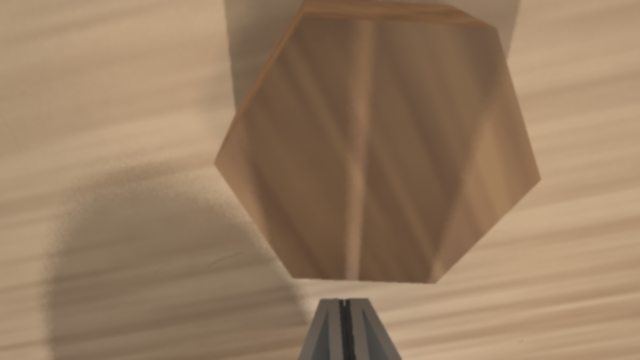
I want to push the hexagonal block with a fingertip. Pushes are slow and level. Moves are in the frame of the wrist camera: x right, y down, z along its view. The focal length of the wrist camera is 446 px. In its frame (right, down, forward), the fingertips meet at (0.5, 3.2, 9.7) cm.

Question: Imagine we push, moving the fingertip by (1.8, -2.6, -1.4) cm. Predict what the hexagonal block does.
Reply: It slides, and turns counterclockwise by about 25° (seen from above).
